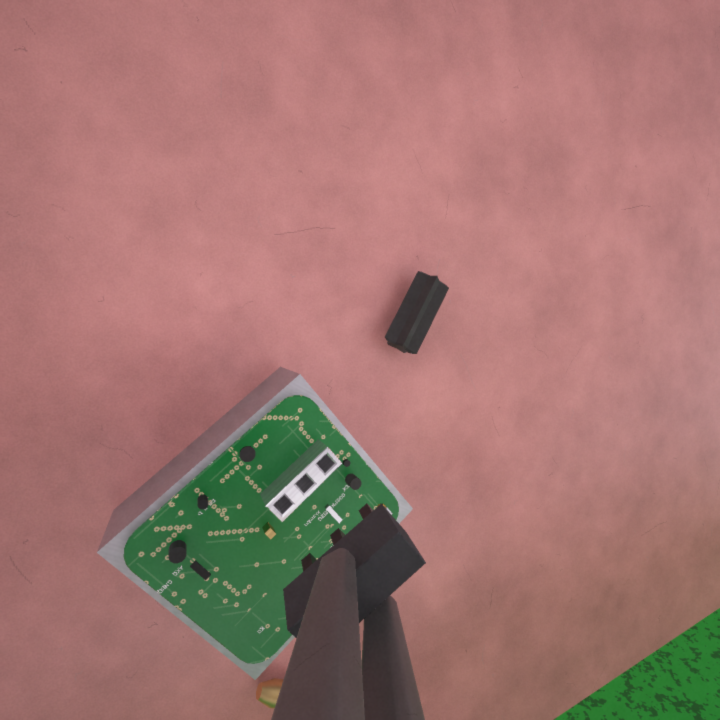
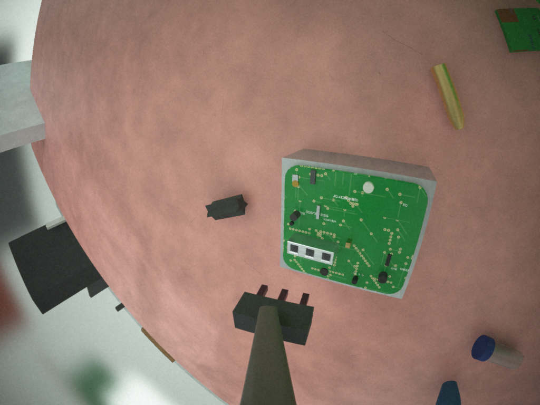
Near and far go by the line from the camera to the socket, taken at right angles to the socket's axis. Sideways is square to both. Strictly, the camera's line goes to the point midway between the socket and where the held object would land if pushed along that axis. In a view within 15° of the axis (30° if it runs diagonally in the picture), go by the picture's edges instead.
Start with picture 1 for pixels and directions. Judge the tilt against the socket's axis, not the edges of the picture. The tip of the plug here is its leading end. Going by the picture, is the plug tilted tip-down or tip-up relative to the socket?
tip-up

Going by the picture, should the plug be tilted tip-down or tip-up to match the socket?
tip-down

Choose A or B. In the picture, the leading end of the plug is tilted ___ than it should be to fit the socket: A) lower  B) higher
B

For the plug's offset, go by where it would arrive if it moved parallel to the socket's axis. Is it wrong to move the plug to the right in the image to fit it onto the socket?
No

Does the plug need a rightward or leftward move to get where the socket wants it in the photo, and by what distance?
Rightward, 1.1 mm

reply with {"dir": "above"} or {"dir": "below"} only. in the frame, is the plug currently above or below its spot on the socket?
{"dir": "below"}

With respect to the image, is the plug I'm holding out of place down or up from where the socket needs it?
down

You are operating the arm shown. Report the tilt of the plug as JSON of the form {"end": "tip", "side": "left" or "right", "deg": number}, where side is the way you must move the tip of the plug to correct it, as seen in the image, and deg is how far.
{"end": "tip", "side": "left", "deg": 8}
